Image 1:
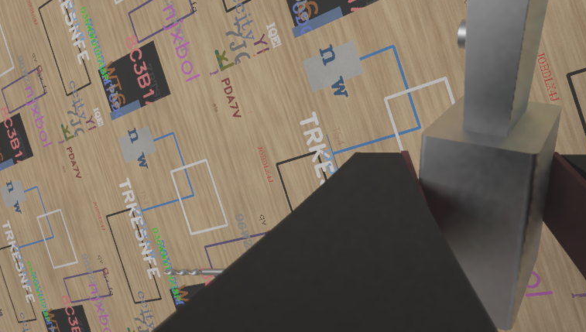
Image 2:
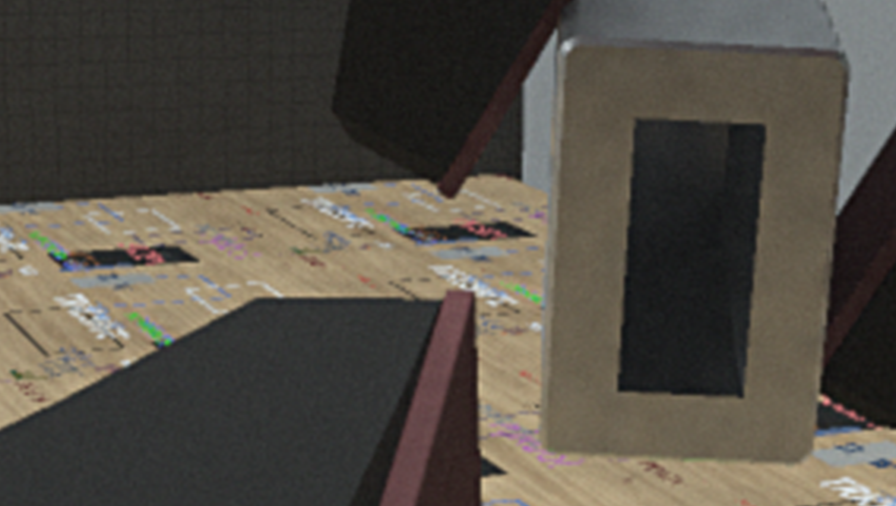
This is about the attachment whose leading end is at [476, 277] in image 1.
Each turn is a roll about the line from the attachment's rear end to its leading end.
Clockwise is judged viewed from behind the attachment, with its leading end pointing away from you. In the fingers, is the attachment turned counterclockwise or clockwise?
Clockwise
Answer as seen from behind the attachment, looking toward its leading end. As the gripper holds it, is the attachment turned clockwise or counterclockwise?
Clockwise
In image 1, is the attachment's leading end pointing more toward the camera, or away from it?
Away
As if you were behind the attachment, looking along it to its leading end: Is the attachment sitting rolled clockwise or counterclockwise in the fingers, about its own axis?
Clockwise
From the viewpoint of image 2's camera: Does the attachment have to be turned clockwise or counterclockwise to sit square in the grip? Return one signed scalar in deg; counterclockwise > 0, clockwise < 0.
-27.2
